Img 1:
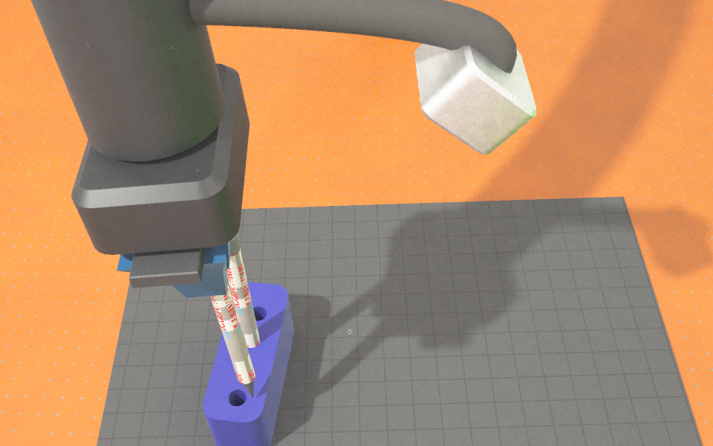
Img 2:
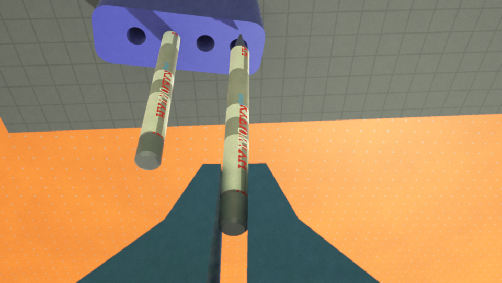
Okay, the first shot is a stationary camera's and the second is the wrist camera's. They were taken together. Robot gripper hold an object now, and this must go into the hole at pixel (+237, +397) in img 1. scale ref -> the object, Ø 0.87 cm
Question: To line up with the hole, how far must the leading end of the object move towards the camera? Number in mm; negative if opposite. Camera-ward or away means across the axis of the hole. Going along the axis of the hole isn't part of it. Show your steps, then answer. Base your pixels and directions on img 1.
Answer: Img 1: leading end at [252, 396], hole at [237, 397]
Img 2: leading end at [240, 34], hole at [238, 47]
Let g be the gap along the axis, d the offset away from img 1's camera, and s the offset to the right in img 1
s ≈ 7.5 mm
In img 1 it looks -1.6 mm out along the axis: 0.5 g + 0.87 d - 0.02 s = -1.6
In img 2 it looks 1.5 mm across the axis (right is positive): -0.97 d - 0.23 s = 1.5
Solving: g = 2.9 mm, d = -3.3 mm
So: -3.3

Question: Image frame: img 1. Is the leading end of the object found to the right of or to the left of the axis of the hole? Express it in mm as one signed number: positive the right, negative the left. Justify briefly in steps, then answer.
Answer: Leading end at [252, 396], hole at [237, 397]
Gap along the axis ≈ 2.8 mm
Pushed straight in, it lands at [253, 399]
Its miss has a component of 15.1 px to the right
Scale that way ≈ 2.02 px/mm
Offset = 15.1 / 2.02 = 7.5 mm
So: +7.5

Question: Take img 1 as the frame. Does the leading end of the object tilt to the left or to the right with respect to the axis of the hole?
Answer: Right

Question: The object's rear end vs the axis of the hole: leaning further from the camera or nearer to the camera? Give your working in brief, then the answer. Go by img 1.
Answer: If it were straight, the object would be seen about 30° from end-on
It's seen about 34° from end-on
Its rear end leans 34 - 30 = 4° further from the camera, so its leading end points nearer to the camera
So: Further
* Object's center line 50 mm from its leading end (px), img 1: [233, 336]
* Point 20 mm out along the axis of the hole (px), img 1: [231, 377]
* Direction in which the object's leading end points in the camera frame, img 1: [0.08, 0.70, 0.71]
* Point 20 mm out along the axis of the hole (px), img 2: [240, 66]
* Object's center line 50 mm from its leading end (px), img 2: [238, 96]
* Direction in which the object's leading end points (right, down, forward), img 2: [0.00, -0.69, 0.72]
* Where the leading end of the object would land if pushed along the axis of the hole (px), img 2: [240, 32]

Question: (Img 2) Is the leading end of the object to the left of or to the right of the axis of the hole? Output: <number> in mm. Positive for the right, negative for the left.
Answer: +1.6
